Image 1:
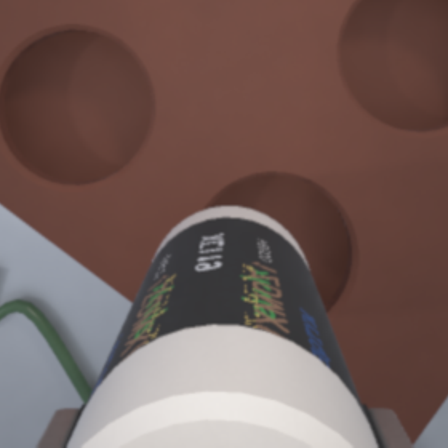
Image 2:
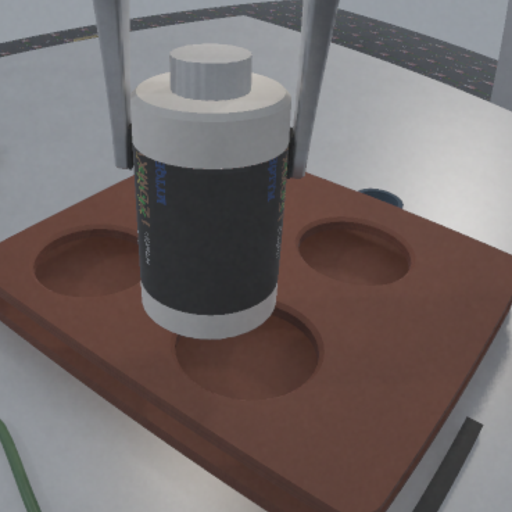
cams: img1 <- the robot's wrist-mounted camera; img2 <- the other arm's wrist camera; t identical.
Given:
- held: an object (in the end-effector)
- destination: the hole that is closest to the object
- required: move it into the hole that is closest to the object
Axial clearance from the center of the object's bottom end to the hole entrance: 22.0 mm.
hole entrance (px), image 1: (273, 256)
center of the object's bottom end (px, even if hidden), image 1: (229, 285)
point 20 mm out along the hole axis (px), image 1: (280, 283)
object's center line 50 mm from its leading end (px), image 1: (225, 403)
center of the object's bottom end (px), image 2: (208, 299)
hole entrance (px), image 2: (247, 343)
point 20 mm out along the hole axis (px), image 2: (251, 305)
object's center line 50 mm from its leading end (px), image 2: (210, 184)
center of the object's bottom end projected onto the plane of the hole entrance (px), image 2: (207, 340)
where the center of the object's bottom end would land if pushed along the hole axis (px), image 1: (229, 255)

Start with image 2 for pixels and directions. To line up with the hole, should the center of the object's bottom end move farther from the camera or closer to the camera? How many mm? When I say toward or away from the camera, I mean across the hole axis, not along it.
0.0 mm

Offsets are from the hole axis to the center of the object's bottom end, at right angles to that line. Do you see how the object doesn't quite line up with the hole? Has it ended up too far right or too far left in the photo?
It's ended up too far left.

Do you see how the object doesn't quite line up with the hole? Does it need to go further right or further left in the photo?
It needs to go further right.

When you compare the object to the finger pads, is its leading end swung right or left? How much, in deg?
right, 2°
